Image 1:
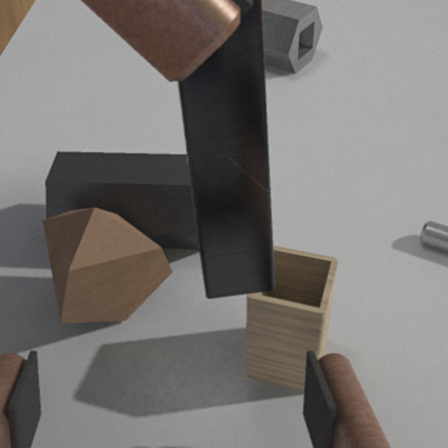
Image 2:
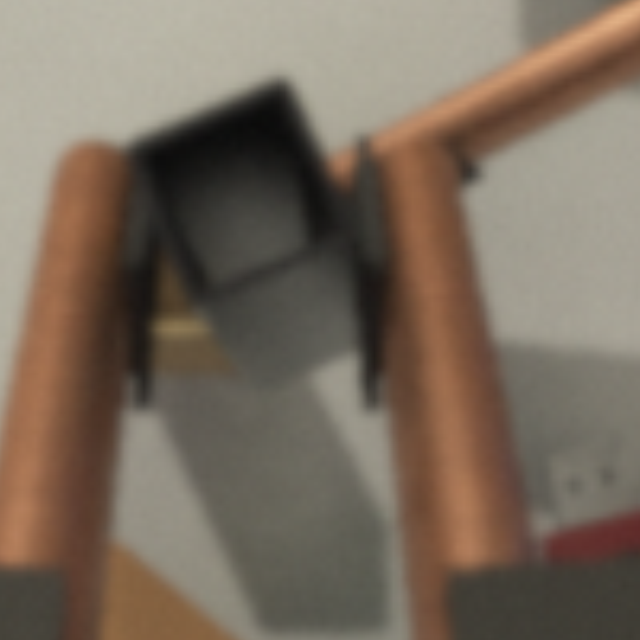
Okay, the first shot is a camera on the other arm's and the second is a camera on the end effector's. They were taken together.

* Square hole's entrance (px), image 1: (293, 277)
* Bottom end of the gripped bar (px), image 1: (236, 271)
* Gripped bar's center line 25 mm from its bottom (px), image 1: (227, 177)
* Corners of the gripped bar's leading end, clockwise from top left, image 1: (199, 254), (264, 245), (276, 290), (205, 299)
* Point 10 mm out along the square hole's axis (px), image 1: (295, 247)
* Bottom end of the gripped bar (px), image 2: (284, 322)
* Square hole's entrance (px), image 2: (186, 268)
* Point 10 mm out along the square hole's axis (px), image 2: (184, 250)
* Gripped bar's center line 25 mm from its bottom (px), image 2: (275, 296)
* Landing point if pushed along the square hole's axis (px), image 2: (283, 341)
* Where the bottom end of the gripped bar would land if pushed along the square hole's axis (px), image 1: (236, 308)
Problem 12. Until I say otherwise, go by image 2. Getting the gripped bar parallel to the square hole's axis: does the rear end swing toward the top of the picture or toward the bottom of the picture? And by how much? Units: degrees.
5 degrees up
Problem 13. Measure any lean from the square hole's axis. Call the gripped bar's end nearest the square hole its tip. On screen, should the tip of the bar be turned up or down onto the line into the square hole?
down
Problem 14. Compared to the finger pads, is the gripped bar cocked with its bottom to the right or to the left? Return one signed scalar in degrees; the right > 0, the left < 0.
+3
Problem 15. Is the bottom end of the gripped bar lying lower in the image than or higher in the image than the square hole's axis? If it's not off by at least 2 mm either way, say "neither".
Lower
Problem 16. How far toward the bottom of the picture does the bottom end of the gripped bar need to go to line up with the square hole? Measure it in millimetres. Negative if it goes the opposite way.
-10.5
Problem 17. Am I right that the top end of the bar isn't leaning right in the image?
Yes
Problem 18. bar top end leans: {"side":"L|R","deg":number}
{"side":"L","deg":3}
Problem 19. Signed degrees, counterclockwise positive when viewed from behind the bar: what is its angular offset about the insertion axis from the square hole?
+23
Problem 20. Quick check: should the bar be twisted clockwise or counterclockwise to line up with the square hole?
clockwise
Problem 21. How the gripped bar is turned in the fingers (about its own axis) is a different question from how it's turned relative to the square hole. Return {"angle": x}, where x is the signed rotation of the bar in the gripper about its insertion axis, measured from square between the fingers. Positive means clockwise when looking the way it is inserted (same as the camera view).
{"angle": -24}
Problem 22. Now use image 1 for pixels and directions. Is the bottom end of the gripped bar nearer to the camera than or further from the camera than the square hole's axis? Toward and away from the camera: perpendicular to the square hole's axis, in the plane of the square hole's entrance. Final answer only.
Nearer
